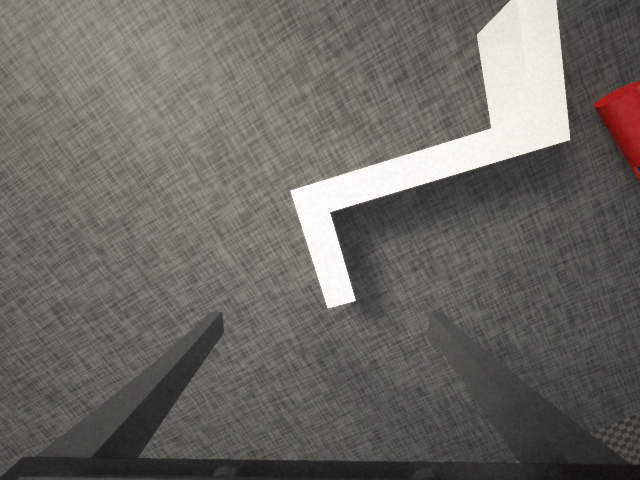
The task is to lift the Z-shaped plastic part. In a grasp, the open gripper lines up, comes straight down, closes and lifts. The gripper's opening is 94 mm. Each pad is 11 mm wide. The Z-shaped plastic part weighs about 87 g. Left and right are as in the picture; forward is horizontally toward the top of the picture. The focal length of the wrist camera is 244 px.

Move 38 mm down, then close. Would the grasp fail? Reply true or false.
false
